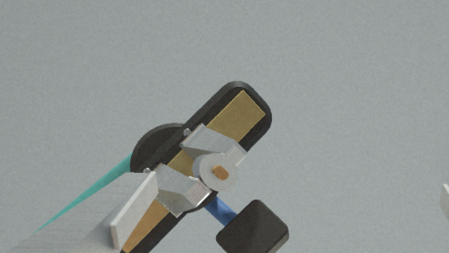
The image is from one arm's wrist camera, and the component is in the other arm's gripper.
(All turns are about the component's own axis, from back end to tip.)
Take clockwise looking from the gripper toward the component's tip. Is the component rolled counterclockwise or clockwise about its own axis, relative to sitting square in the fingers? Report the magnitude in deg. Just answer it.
0°
